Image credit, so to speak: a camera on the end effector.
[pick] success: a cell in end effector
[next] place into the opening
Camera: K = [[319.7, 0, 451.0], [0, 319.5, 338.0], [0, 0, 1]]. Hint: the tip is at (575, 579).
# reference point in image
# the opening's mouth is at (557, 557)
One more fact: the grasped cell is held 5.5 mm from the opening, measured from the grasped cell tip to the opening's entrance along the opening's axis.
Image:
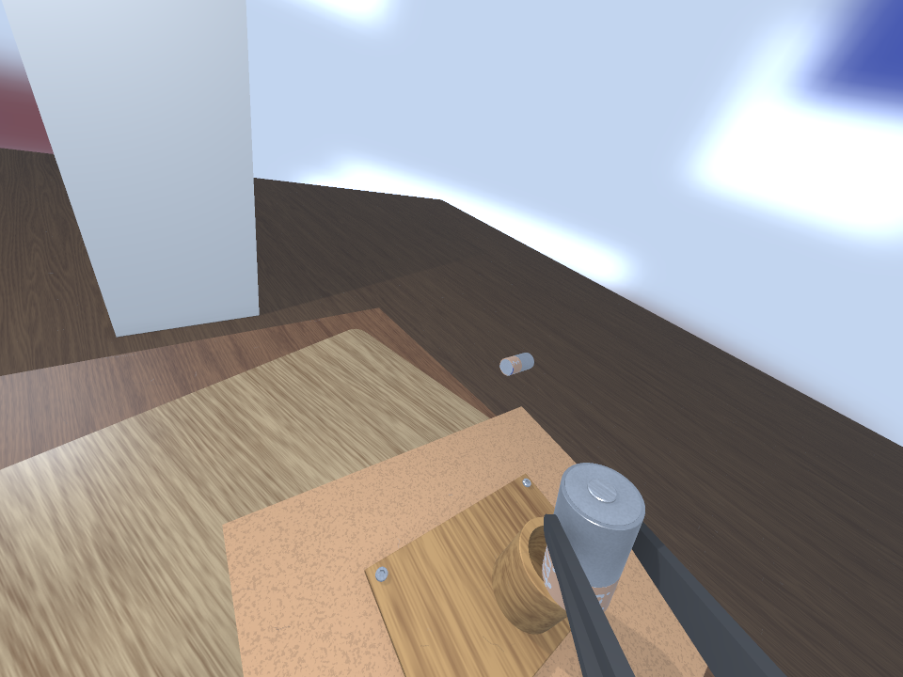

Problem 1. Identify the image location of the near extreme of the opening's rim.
(537, 573)

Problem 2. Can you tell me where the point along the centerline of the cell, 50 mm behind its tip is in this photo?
(601, 492)

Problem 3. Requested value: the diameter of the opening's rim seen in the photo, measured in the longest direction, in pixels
77 px

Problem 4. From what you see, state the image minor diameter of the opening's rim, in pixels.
48 px

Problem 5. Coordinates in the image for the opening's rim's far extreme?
(574, 542)

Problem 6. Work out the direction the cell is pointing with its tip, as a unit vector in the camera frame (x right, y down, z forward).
[-0.01, 0.91, 0.42]

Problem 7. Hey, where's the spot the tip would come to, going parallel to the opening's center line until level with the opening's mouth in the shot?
(568, 584)

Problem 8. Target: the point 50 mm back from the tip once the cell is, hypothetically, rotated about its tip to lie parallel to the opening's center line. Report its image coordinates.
(652, 517)

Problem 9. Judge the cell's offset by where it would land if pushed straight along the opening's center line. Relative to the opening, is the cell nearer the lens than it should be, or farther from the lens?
Nearer

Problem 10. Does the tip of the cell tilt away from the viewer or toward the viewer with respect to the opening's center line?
Away

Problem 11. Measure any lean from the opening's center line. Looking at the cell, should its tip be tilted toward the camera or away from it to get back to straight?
toward
